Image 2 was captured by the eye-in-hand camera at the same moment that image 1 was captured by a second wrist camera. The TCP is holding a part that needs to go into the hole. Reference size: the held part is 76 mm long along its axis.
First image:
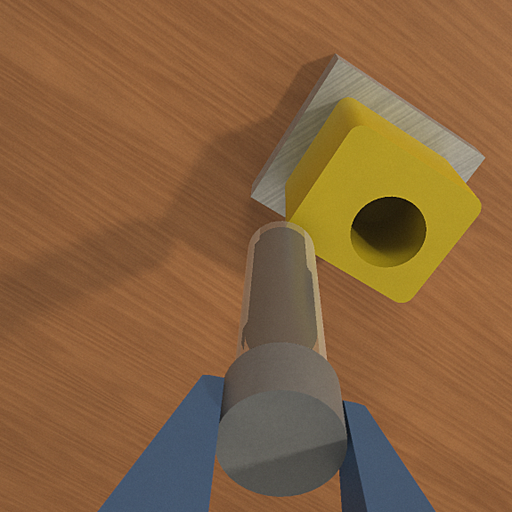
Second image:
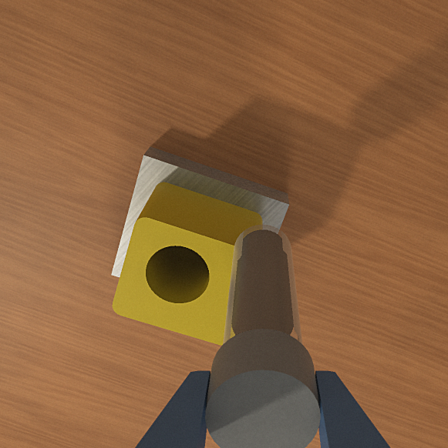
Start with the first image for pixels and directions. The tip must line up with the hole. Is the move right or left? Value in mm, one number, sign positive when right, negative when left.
27
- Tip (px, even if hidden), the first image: [281, 250]
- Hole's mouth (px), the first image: [388, 232]
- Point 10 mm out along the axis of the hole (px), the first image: [394, 247]
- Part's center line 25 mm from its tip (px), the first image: [281, 295]
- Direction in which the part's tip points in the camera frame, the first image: [0.00, -0.43, 0.91]
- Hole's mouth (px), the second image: [177, 275]
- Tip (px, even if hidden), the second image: [262, 250]
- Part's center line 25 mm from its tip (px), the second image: [262, 288]
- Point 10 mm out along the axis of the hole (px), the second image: [173, 289]
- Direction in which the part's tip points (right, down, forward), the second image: [0.00, -0.43, 0.91]
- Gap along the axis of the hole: 3 mm
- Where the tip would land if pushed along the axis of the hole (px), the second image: [262, 246]
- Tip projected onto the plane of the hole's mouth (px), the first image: [281, 245]

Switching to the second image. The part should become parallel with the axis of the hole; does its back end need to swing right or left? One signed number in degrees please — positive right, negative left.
0
